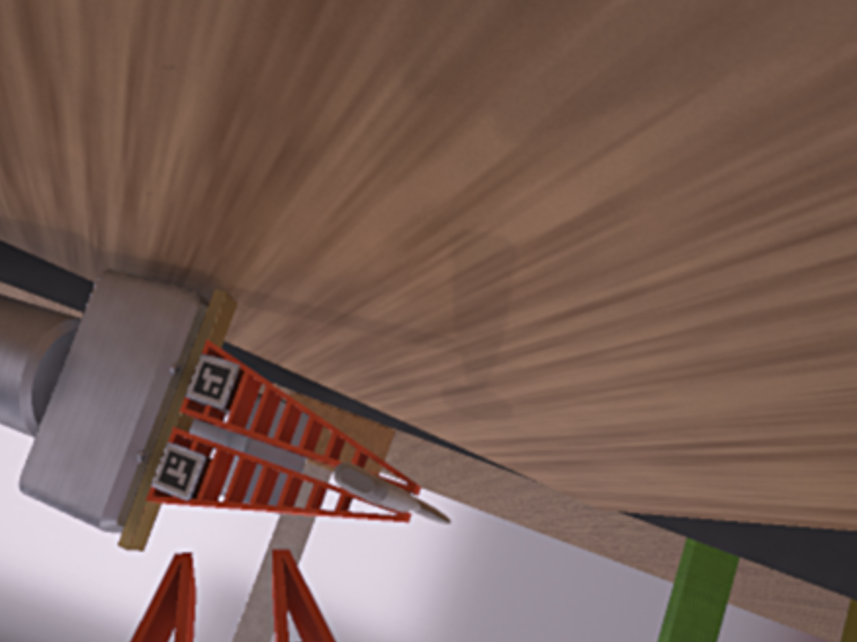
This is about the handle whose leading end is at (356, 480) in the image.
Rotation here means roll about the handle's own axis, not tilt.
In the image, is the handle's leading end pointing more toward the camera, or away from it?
toward
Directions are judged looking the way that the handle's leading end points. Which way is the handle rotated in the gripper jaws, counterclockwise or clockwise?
counterclockwise
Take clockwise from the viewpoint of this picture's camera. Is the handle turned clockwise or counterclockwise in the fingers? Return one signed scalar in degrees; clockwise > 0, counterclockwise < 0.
8
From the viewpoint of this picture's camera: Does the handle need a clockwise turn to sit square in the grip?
no
